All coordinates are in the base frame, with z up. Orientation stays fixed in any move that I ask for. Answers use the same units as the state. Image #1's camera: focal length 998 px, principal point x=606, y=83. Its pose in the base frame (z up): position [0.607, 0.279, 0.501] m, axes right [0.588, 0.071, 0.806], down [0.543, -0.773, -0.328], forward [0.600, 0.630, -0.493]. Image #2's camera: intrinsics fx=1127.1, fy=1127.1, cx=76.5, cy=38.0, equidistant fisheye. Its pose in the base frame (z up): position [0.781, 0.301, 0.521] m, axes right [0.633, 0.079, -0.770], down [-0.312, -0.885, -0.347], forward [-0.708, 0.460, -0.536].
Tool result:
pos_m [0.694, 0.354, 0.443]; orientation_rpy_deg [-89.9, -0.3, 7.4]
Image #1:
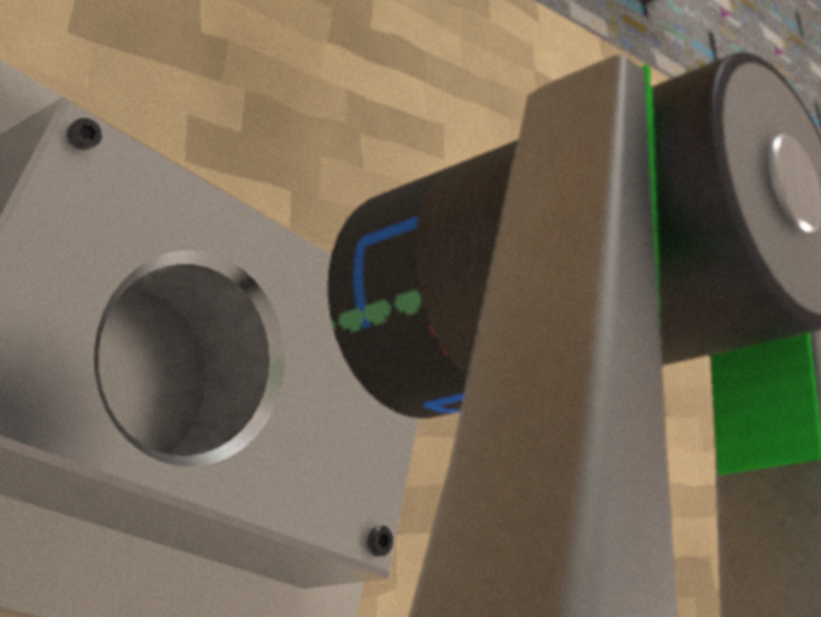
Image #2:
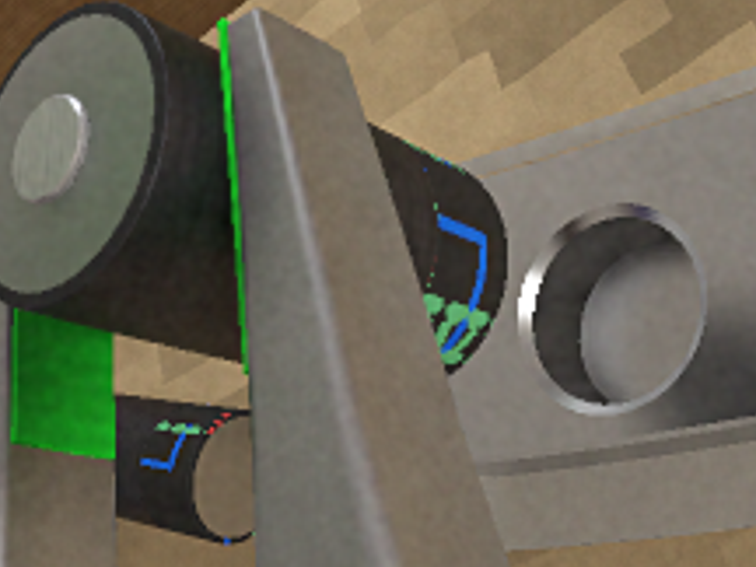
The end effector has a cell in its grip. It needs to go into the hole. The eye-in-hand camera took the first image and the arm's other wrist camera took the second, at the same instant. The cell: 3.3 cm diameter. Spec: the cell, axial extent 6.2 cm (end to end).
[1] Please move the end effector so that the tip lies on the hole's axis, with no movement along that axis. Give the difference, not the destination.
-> [0.003, 0.005, 0.000]
